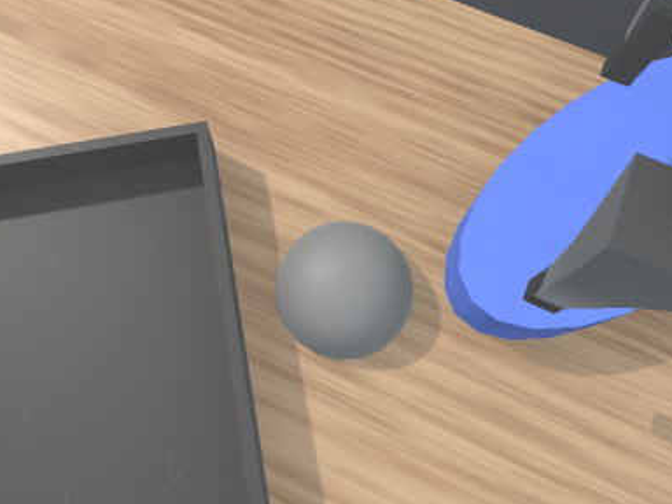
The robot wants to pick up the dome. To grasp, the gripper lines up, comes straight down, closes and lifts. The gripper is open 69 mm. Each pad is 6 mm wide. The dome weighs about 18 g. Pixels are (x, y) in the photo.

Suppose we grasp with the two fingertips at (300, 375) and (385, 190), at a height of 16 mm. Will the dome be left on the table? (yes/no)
yes
